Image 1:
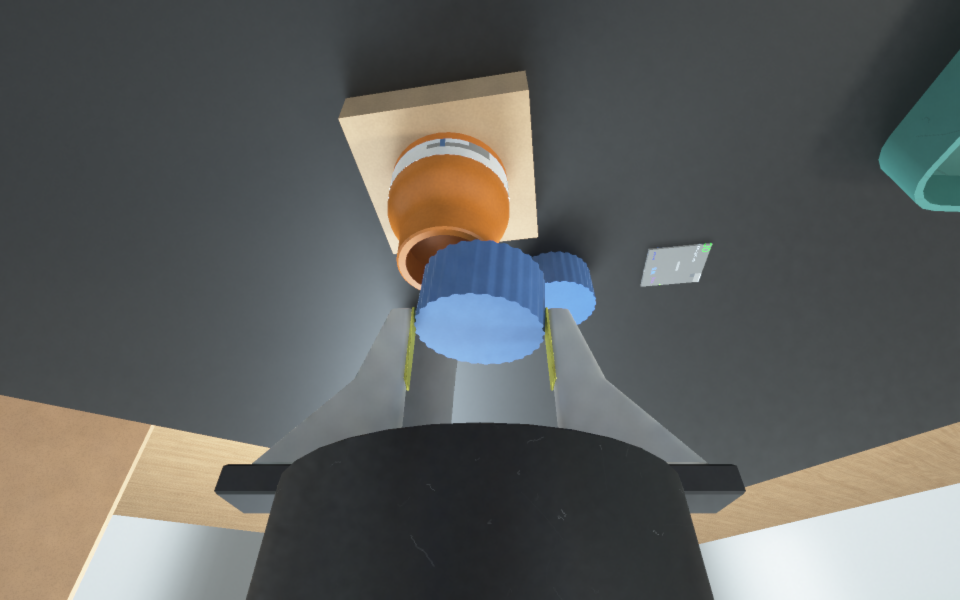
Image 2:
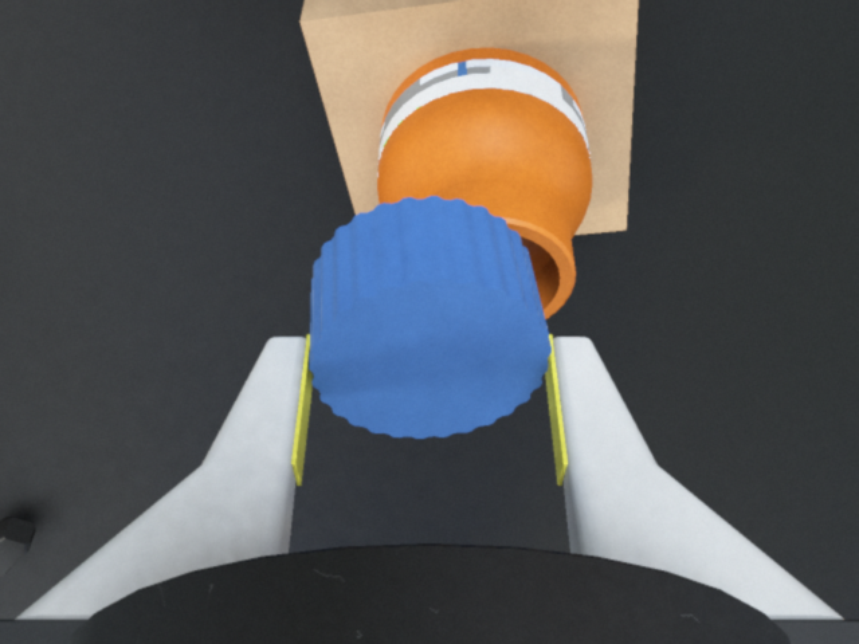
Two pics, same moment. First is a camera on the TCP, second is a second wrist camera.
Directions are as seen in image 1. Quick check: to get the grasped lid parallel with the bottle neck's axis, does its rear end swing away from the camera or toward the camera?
toward
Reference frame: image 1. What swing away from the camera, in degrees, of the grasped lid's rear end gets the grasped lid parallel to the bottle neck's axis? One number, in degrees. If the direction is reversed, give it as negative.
-4
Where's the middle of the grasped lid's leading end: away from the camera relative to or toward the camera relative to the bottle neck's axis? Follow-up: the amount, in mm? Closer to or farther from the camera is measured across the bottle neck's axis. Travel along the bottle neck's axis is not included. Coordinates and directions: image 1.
3.2 mm away
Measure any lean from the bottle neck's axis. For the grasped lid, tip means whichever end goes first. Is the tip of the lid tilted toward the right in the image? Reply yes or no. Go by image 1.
yes
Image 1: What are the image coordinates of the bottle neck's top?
[446, 265]
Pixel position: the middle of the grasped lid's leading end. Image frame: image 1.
[483, 281]
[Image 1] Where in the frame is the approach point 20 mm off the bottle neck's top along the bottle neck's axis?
[444, 317]
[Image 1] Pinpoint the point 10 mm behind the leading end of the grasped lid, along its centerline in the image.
[481, 308]
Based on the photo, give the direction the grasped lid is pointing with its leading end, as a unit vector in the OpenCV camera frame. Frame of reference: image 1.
[0.08, -0.80, 0.59]
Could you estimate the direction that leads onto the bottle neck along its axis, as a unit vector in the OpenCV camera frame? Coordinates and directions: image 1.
[-0.01, -0.77, 0.64]
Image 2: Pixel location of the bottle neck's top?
[488, 283]
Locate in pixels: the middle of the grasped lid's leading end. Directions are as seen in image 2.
[422, 284]
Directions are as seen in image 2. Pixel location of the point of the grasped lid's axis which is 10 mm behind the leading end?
[427, 327]
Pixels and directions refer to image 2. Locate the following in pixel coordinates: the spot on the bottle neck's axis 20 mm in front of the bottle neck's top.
[492, 377]
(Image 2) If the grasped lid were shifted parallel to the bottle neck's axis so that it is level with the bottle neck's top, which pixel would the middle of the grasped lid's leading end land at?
[422, 268]
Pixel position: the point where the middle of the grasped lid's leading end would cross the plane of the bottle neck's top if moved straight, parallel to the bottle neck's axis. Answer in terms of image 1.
[483, 273]
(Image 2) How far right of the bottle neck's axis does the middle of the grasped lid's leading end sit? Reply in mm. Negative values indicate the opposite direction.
-11.1
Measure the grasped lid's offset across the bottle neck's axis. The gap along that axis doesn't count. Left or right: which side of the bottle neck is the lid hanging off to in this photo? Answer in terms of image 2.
left
